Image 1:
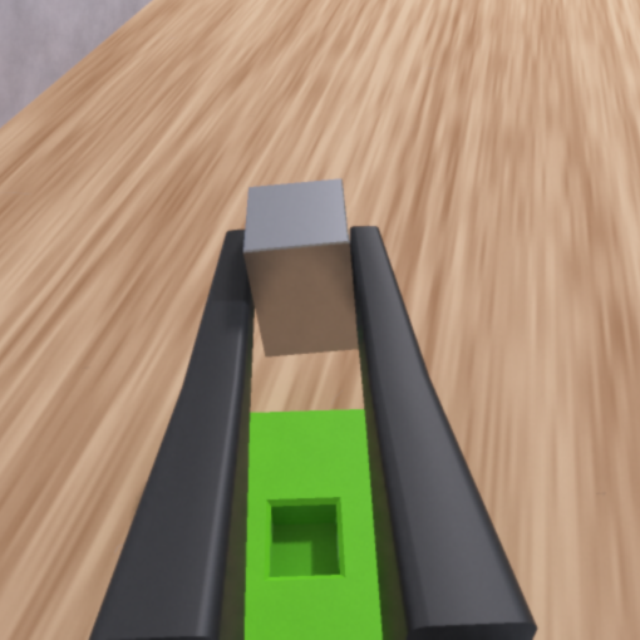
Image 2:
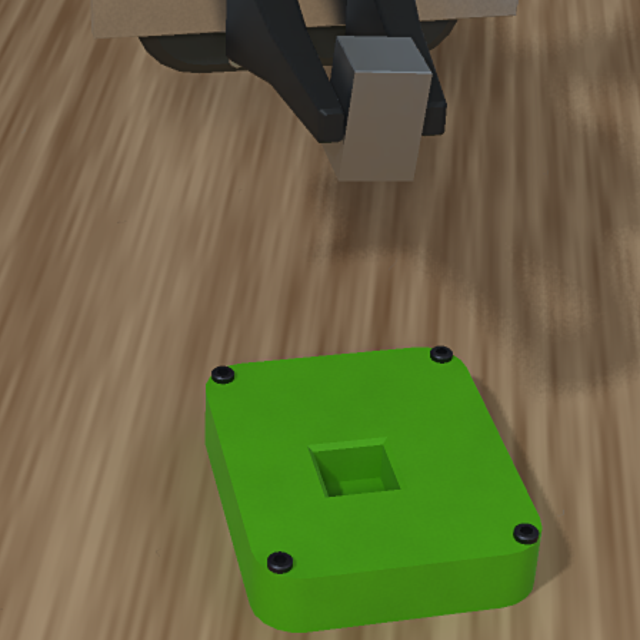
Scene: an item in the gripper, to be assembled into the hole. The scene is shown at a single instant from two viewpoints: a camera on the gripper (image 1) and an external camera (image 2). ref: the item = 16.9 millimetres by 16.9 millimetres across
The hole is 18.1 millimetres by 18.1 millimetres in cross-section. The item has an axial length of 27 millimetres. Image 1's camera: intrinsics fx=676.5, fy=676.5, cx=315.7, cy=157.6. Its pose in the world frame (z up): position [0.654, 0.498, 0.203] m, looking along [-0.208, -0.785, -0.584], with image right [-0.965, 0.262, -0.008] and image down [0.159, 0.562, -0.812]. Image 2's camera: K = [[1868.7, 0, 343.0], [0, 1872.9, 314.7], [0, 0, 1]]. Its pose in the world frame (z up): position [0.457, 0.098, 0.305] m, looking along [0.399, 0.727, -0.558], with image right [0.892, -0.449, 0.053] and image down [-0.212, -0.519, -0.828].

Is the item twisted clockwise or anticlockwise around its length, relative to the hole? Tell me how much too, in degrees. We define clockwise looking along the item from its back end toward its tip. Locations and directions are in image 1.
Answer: 0°

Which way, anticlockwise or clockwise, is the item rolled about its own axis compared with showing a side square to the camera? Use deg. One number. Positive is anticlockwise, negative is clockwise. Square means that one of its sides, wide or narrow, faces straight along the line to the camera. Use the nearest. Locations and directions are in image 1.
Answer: -5

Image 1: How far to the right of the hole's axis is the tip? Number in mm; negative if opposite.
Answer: +2.8

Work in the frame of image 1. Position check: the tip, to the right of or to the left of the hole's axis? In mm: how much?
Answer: Right, 2.8 mm

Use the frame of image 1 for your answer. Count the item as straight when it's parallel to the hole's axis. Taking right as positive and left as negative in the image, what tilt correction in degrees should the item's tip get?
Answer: -5°

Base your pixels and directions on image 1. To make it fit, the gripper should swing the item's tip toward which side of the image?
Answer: Left

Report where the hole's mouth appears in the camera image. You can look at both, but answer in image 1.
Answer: (304, 536)

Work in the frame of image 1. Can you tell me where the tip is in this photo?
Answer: (310, 318)

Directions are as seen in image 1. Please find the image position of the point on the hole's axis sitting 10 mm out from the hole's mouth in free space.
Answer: (303, 517)

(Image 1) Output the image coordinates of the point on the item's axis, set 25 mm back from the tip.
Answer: (296, 219)

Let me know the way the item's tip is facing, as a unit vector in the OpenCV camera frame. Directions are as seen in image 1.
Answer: [0.09, 0.81, 0.58]

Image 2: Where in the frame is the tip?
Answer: (366, 162)

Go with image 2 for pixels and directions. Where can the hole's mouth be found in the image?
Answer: (356, 466)

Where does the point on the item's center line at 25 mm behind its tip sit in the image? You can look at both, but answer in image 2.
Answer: (382, 60)

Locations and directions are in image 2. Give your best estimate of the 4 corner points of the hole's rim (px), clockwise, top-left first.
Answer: (313, 447), (383, 440), (401, 485), (329, 493)

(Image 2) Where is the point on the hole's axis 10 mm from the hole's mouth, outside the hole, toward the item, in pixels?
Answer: (359, 434)

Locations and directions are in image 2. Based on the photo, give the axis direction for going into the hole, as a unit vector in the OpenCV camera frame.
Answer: [-0.05, 0.83, 0.56]

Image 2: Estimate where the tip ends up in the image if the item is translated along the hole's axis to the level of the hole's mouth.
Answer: (345, 467)

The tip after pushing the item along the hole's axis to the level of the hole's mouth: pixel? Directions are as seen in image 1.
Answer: (314, 536)
